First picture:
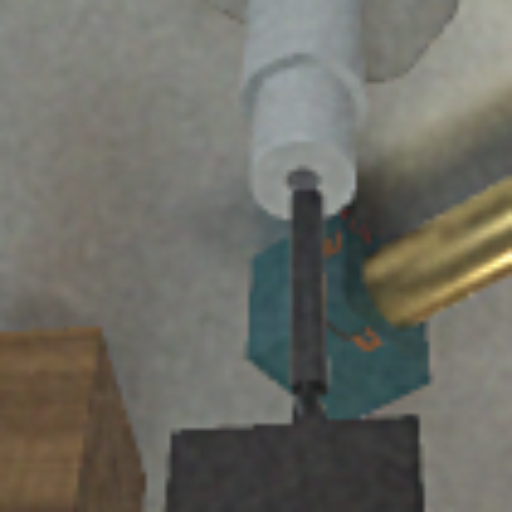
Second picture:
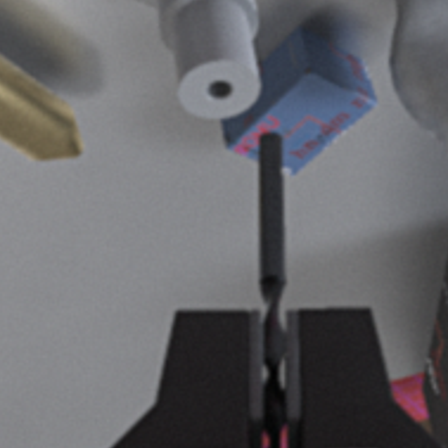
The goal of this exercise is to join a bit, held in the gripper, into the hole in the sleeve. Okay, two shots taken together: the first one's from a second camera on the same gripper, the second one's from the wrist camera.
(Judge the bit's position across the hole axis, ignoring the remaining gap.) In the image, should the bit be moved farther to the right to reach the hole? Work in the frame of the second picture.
No
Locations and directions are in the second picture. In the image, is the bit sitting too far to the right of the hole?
Yes
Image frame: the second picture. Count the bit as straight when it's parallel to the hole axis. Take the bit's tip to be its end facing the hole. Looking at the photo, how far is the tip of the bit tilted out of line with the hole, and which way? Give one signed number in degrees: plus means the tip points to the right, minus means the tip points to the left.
8°
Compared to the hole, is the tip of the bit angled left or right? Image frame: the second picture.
Right.
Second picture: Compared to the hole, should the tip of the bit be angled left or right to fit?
Left.
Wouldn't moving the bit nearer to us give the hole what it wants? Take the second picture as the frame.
Yes
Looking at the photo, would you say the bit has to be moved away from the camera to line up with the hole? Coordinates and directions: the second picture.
No
